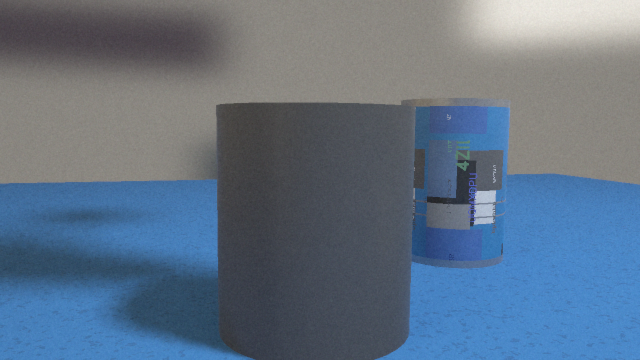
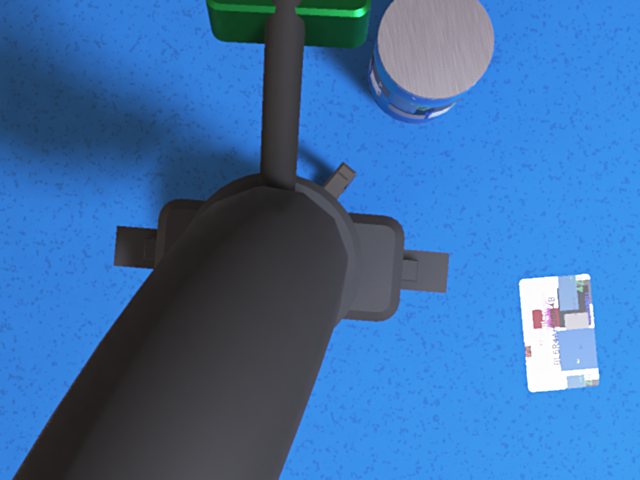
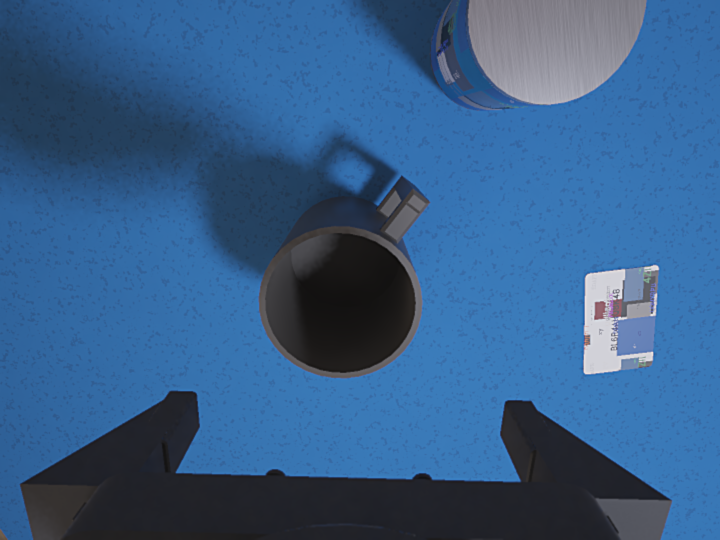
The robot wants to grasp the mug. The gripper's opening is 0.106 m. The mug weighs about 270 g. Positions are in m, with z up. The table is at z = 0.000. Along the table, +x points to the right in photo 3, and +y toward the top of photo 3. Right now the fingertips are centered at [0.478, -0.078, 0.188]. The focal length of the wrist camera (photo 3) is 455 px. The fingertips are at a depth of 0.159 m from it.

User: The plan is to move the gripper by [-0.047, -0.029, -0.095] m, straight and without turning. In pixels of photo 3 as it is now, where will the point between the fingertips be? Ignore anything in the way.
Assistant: [271, 356]

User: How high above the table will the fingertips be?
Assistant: 0.093 m

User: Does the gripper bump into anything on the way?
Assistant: Yes

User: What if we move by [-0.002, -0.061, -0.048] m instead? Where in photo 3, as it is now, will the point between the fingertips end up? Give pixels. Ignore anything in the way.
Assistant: [348, 461]

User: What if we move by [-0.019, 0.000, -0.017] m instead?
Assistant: [301, 387]

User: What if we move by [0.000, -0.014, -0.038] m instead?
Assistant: [352, 390]

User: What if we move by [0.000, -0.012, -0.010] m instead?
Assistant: [351, 425]

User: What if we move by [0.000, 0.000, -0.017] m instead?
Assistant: [351, 387]

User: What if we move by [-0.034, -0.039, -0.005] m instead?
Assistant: [264, 492]

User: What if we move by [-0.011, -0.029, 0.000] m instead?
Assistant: [322, 480]

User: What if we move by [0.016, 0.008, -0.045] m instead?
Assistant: [389, 336]
